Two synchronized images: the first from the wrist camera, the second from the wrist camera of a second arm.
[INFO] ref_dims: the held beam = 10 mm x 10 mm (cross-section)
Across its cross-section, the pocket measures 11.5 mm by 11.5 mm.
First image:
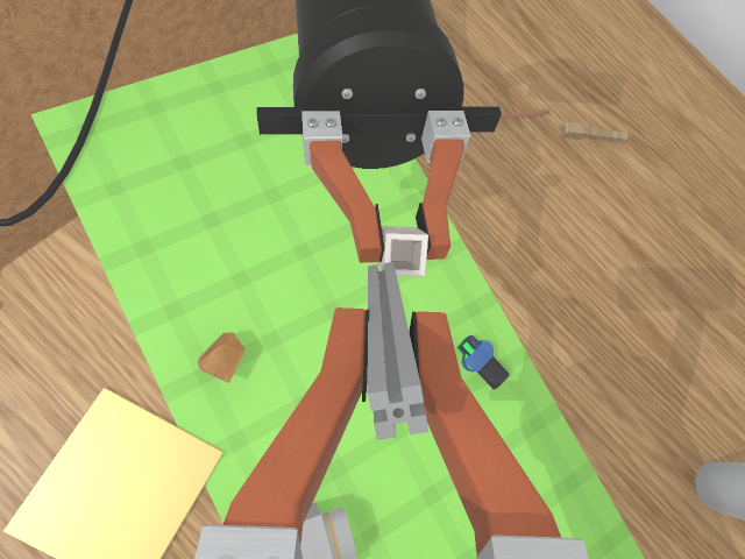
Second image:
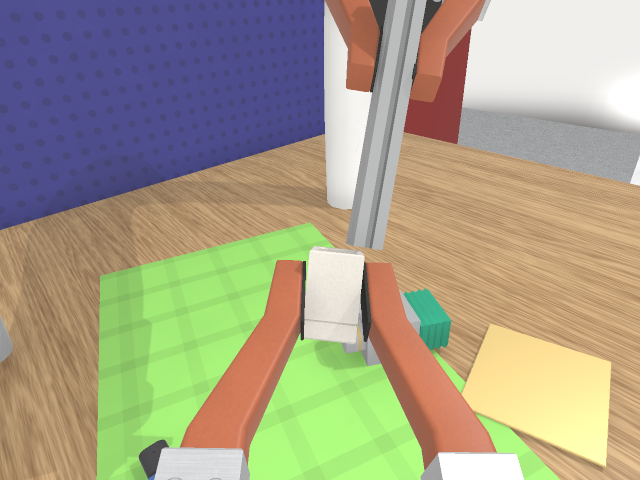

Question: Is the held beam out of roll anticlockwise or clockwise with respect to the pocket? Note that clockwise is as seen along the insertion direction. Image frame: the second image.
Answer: Anticlockwise
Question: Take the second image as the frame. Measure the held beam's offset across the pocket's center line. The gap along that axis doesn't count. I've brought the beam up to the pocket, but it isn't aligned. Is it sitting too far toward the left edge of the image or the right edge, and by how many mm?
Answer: The right edge, 8.5 mm
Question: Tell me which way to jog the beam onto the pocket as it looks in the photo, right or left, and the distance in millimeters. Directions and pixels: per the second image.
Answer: Left, 8.5 millimeters
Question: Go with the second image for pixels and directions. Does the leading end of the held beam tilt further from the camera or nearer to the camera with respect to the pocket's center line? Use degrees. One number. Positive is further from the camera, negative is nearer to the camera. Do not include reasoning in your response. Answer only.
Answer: -3.0
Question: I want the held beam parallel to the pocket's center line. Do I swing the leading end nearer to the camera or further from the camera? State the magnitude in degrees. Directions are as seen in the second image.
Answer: Further, 3.0°
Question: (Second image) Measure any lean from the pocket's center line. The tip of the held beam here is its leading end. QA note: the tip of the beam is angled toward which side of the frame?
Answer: Left
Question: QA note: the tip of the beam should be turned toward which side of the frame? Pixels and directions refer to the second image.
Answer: Right
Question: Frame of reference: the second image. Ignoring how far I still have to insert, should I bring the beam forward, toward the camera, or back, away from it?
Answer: I should bring it forward.
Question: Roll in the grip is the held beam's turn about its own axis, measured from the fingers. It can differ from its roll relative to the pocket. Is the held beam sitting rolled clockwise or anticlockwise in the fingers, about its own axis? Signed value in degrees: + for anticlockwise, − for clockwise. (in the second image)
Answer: 13.4
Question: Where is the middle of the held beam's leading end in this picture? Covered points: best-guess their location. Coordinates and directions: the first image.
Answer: (382, 276)
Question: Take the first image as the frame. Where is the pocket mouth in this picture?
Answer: (406, 255)
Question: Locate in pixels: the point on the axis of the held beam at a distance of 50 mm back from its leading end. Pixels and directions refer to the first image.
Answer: (388, 320)
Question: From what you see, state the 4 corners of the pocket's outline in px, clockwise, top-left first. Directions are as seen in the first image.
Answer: (392, 240), (421, 241), (419, 270), (390, 269)
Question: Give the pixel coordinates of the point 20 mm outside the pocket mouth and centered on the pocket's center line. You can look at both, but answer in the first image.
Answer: (414, 265)
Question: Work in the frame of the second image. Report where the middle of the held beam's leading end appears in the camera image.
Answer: (363, 246)
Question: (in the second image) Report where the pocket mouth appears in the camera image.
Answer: (337, 250)
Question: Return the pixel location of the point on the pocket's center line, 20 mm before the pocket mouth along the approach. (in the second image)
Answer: (343, 187)
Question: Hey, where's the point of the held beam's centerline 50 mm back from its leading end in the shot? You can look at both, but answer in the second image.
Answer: (389, 100)
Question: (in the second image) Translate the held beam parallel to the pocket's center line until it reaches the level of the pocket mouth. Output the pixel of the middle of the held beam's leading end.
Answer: (363, 250)
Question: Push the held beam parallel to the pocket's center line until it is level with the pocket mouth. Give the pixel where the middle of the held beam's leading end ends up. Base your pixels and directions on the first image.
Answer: (382, 275)
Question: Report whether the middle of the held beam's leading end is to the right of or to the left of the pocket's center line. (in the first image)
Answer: Left
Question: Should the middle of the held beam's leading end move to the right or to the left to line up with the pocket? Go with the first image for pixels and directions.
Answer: Right
